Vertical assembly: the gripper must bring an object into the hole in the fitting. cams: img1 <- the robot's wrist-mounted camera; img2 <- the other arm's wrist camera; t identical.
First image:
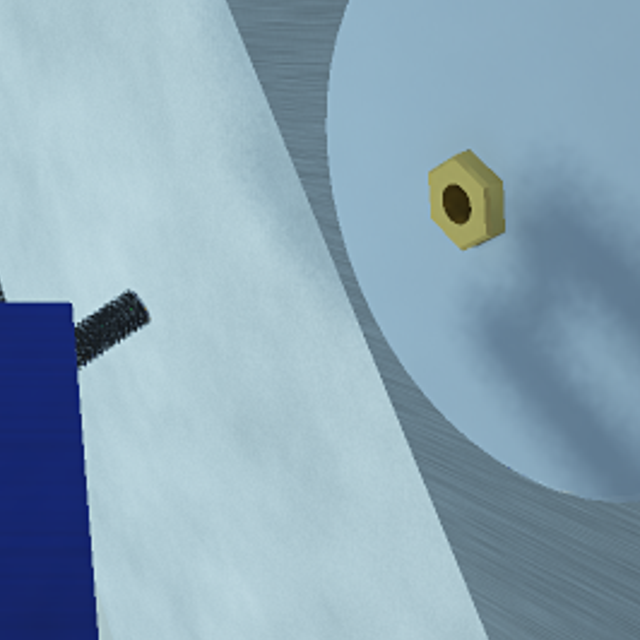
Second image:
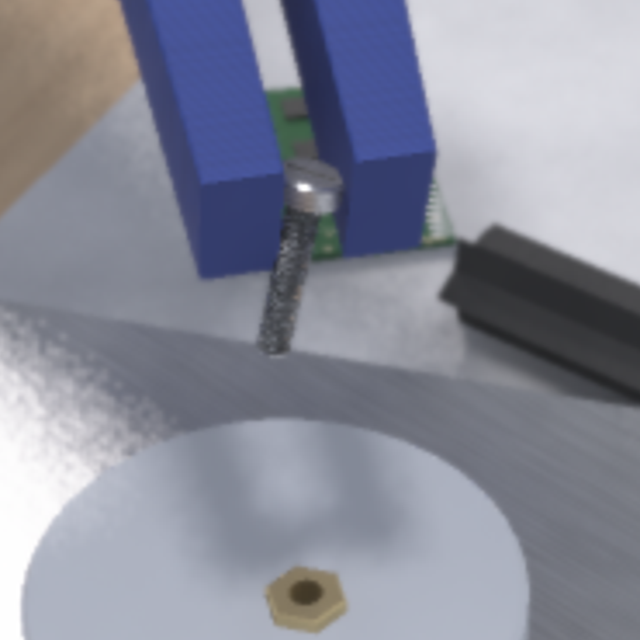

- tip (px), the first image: (139, 305)
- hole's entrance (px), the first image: (456, 204)
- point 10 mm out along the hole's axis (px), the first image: (375, 231)
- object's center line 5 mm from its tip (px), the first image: (96, 334)
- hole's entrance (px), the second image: (305, 592)
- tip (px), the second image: (272, 349)
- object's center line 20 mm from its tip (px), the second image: (308, 185)
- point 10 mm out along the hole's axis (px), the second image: (302, 533)
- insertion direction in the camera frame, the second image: [-0.02, 0.70, 0.72]
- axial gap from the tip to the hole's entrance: 38 mm
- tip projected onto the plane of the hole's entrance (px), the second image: (286, 590)
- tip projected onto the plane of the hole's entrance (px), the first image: (468, 194)
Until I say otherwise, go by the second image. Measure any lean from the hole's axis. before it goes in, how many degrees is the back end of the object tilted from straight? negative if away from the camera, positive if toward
-10°
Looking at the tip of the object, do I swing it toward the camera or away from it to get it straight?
Away
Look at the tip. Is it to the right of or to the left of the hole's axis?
left
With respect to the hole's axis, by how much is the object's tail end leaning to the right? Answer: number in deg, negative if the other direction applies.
14
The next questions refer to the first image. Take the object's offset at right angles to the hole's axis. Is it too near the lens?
Yes
